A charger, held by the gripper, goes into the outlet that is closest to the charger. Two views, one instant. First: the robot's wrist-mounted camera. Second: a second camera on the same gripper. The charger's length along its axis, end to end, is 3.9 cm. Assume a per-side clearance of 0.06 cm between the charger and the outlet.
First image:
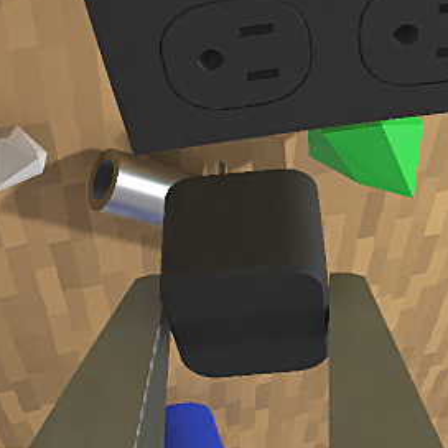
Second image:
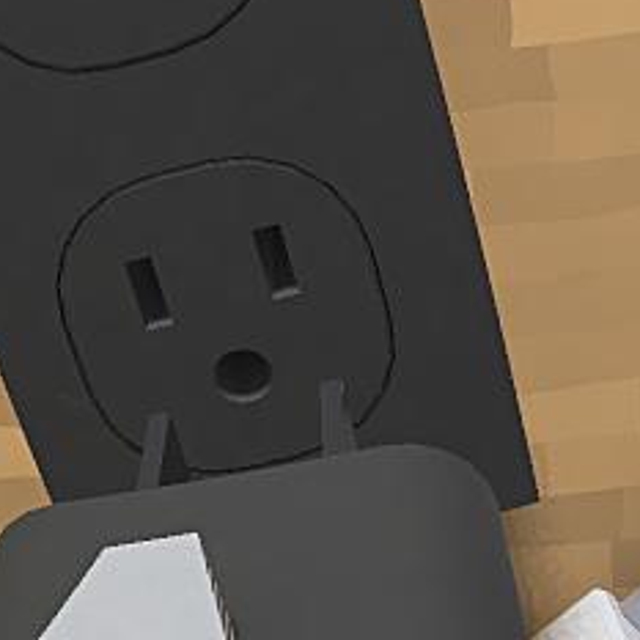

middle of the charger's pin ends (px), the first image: (244, 165)
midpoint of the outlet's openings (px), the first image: (236, 56)
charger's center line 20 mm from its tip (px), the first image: (247, 242)
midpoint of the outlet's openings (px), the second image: (226, 324)
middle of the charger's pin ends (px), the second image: (270, 484)
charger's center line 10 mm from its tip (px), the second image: (268, 566)
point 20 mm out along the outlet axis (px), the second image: (218, 427)
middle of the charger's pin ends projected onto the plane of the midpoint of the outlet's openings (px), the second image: (271, 318)
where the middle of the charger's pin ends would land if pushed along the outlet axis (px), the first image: (237, 71)
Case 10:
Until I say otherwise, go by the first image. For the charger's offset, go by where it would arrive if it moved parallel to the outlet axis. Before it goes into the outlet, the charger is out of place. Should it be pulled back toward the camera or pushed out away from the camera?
Pulled back
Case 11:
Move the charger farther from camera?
No
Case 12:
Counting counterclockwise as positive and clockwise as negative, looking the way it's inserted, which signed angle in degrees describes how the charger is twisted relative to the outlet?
-2°
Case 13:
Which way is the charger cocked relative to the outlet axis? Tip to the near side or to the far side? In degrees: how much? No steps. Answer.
far side, 1°
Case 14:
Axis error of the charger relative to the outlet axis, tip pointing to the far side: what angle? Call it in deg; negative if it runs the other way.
1
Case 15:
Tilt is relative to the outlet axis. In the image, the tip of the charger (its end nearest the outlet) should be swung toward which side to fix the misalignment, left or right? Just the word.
left
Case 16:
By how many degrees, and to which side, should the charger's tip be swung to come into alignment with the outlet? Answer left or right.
2 degrees, left
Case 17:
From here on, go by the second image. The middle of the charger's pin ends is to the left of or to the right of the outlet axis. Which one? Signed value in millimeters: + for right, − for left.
4.3
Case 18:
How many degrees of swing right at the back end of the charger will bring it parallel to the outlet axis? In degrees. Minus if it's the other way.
0
